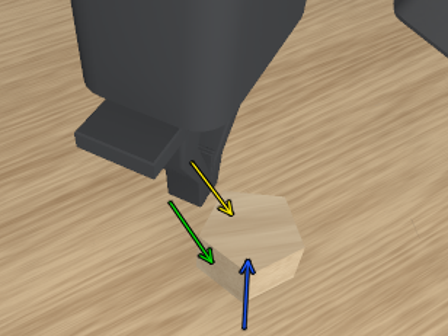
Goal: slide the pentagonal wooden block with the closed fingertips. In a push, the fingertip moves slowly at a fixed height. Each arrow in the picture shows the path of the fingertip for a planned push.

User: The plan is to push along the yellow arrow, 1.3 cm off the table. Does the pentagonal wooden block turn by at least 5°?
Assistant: No
